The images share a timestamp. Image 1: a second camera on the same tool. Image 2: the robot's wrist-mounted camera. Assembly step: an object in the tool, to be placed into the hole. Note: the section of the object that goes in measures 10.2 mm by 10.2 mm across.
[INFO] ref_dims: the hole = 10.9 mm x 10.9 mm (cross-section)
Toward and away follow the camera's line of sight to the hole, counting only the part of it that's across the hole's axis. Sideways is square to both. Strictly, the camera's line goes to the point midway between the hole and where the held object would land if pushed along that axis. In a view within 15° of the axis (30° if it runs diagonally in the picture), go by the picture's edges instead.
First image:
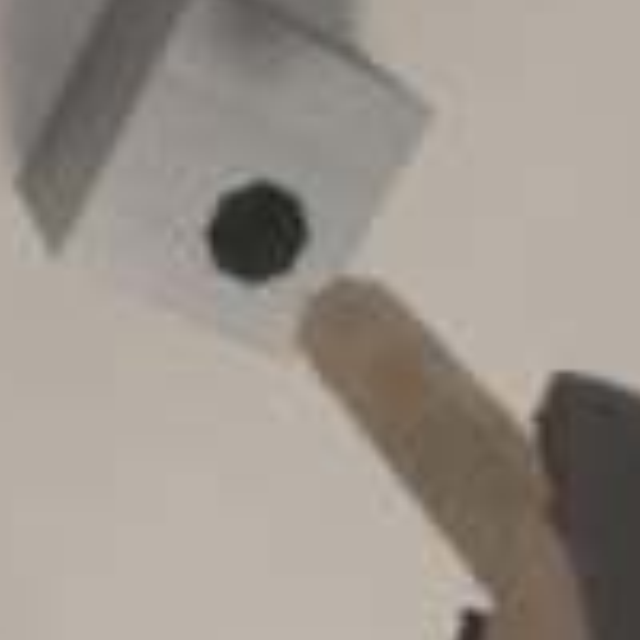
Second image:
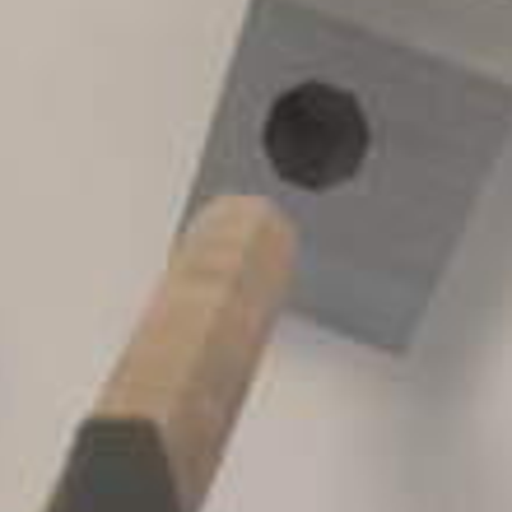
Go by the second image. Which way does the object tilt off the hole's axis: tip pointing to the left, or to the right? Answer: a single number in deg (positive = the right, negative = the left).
-1

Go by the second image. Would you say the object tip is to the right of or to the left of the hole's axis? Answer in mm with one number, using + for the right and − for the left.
-2

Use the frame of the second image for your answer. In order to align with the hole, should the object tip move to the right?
Yes
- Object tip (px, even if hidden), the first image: (348, 327)
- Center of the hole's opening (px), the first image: (257, 233)
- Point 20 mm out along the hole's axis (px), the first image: (310, 299)
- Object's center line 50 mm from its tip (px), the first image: (542, 553)
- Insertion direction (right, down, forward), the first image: [-0.28, -0.46, 0.84]
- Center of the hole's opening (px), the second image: (315, 137)
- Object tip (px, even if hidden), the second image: (243, 246)
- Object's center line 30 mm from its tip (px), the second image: (166, 416)
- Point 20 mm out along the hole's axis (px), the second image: (277, 217)
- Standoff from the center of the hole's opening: 27 mm
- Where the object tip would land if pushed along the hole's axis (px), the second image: (298, 135)
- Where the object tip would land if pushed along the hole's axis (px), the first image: (273, 236)
